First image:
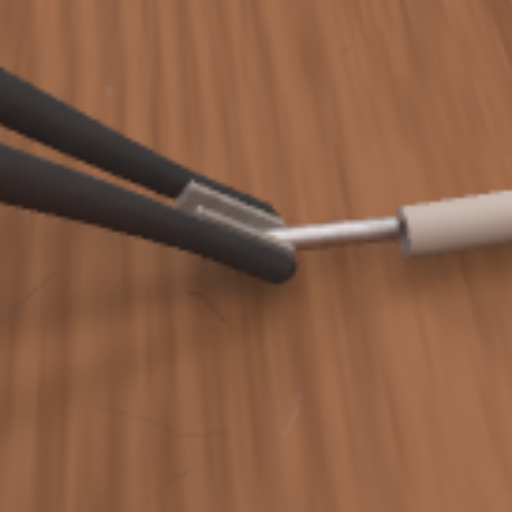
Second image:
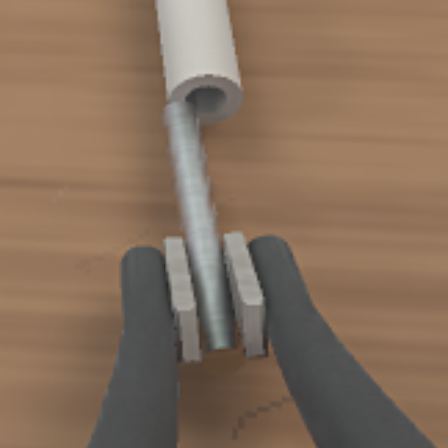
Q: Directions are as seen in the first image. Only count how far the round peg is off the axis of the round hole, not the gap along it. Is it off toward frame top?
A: Yes
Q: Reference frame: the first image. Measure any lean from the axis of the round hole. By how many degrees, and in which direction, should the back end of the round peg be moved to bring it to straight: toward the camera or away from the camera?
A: 5°, away from the camera
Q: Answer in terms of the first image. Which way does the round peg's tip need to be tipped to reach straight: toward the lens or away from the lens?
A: Toward the lens, by 5°.
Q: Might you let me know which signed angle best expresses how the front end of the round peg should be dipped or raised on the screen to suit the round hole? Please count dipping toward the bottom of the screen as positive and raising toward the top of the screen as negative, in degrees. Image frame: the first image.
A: -3°
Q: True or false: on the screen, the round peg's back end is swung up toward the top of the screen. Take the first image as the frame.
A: True
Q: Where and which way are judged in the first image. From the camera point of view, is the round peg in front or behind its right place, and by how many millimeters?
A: Behind, 3 mm
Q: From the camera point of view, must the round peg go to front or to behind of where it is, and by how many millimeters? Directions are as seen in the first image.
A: To front, 3 mm
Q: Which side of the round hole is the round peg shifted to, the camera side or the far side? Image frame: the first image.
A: The far side, 3 mm.
